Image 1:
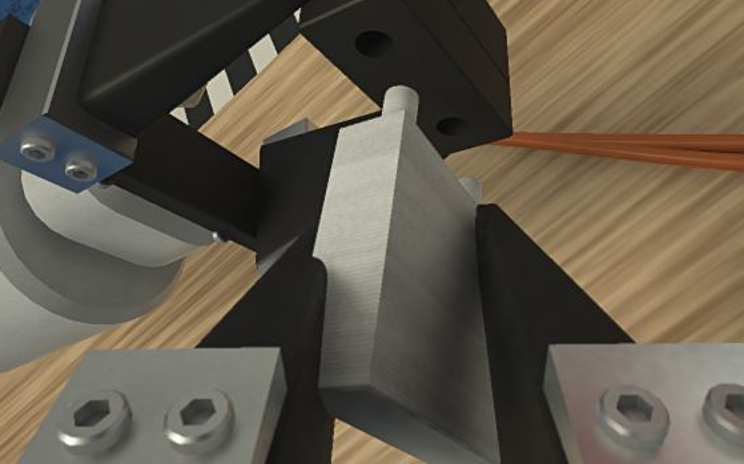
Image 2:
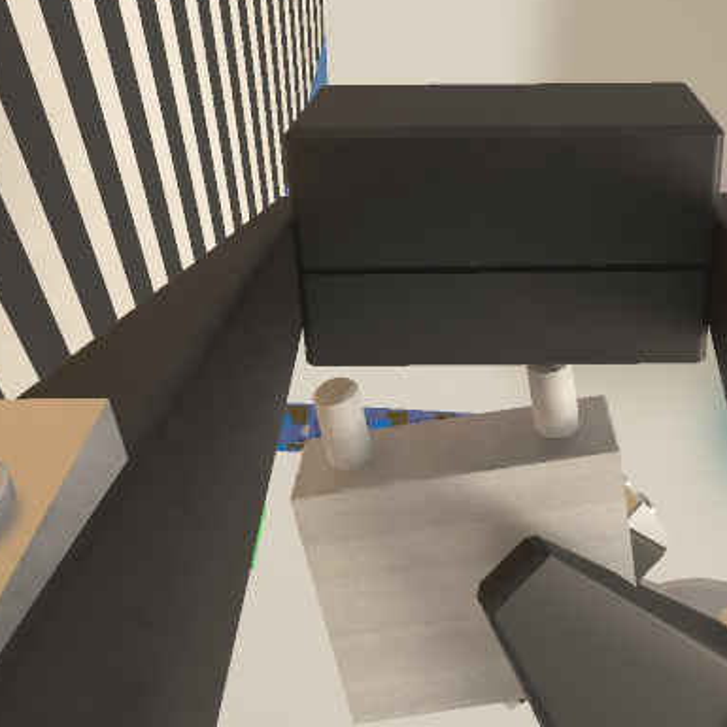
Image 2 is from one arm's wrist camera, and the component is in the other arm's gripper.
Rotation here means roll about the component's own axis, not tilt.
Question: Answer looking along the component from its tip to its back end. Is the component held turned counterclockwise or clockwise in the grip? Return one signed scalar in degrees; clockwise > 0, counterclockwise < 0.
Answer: 27.6
